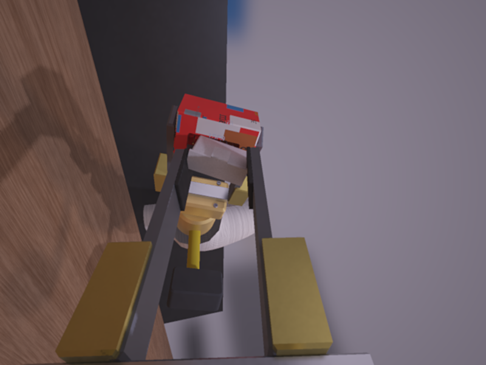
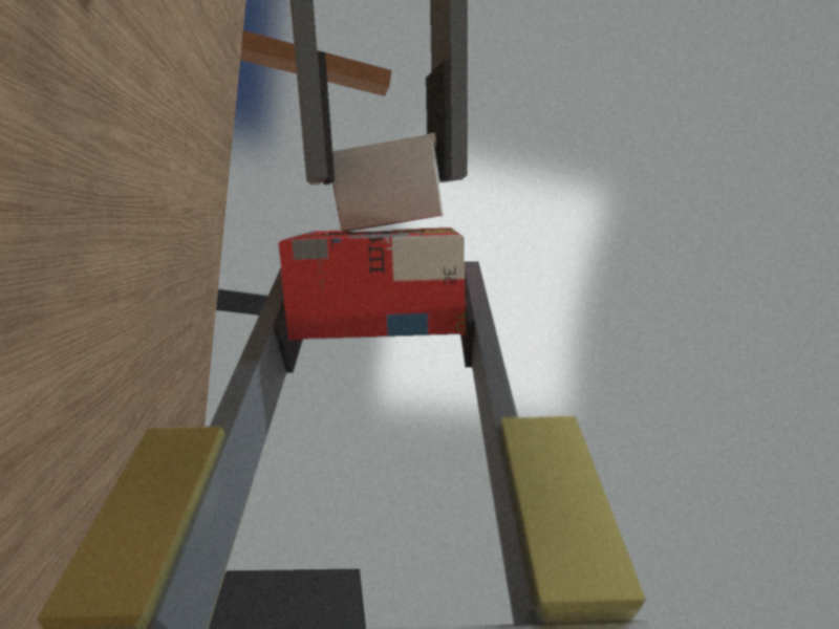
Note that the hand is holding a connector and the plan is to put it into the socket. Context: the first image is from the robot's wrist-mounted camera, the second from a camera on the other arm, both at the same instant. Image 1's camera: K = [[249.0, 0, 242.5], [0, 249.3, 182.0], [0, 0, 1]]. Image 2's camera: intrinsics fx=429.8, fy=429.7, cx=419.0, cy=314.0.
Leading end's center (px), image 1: (222, 150)
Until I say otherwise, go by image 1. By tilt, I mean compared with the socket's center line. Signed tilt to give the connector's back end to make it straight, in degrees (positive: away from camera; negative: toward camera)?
+5°
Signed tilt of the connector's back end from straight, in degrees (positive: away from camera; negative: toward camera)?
-5°
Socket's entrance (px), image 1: (212, 146)
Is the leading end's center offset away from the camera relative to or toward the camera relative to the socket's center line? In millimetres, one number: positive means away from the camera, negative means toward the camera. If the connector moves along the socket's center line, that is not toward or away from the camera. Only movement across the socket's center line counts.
1
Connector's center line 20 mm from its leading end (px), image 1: (217, 165)
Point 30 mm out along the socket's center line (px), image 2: (368, 132)
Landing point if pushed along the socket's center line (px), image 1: (222, 148)
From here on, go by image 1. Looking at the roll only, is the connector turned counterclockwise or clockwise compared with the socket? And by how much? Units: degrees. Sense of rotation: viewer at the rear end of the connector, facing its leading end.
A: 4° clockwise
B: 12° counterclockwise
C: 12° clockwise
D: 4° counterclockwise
A
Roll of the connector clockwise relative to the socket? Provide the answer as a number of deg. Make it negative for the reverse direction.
4
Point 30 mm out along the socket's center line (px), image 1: (209, 174)
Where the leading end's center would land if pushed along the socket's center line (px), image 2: (393, 231)
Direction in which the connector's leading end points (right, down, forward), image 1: [0.08, -0.54, 0.84]
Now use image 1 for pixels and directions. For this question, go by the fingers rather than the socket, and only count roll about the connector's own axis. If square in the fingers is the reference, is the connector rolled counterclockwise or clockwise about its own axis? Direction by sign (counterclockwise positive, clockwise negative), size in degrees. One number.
-20
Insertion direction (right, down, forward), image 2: [0.03, 0.97, 0.25]
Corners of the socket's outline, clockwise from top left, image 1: (188, 132), (240, 144), (235, 159), (185, 148)
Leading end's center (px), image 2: (393, 223)
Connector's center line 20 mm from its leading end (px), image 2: (383, 158)
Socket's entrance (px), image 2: (374, 232)
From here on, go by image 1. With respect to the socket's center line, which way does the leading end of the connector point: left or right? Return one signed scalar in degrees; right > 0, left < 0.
7
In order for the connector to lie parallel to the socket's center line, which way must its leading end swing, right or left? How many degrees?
Left, 7°
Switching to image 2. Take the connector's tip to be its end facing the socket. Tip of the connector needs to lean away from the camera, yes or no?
Yes
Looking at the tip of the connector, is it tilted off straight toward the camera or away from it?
Toward
